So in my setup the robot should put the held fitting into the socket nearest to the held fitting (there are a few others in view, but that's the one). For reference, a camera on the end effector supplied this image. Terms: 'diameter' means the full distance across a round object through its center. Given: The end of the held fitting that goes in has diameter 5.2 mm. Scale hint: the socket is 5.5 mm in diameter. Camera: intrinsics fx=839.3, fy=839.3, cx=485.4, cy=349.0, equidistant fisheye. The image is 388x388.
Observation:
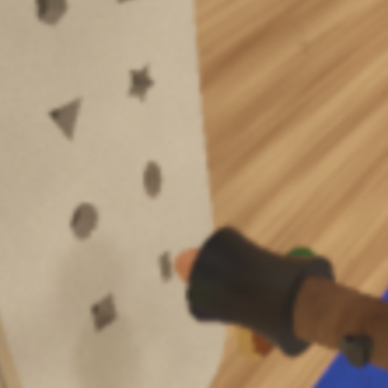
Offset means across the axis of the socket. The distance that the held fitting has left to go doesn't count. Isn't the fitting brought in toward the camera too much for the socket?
No

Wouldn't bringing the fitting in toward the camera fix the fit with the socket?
Yes

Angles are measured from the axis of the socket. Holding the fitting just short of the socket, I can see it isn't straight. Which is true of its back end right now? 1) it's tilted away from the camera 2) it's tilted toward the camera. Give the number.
1

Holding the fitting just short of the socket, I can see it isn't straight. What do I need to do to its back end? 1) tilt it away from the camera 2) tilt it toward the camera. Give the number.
2

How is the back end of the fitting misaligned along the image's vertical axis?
Tilted down

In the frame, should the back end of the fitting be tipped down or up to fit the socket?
up

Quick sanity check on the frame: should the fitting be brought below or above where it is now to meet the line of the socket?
Above
